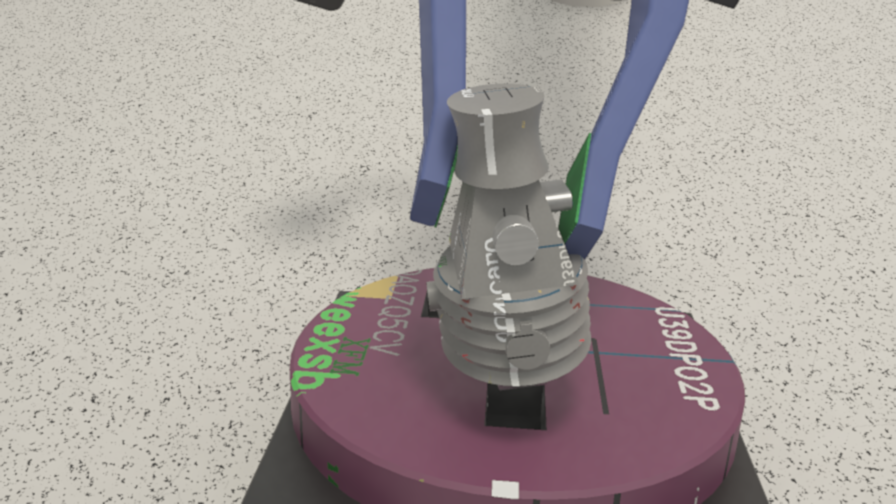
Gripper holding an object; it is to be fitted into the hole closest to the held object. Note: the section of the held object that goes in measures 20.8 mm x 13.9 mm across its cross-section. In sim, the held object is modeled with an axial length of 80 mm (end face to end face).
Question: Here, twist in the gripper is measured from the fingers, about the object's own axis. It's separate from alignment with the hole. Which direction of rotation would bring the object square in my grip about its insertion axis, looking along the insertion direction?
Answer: Clockwise
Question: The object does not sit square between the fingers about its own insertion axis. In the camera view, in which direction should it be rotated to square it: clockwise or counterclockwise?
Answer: Clockwise
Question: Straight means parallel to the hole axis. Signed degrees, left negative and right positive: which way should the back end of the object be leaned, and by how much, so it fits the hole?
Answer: +8°
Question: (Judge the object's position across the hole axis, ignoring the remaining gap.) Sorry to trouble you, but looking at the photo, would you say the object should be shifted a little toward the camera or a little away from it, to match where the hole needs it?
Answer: toward
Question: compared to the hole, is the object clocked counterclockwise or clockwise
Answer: counterclockwise
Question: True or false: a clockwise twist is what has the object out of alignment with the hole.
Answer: False
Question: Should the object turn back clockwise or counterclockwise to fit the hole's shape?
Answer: clockwise
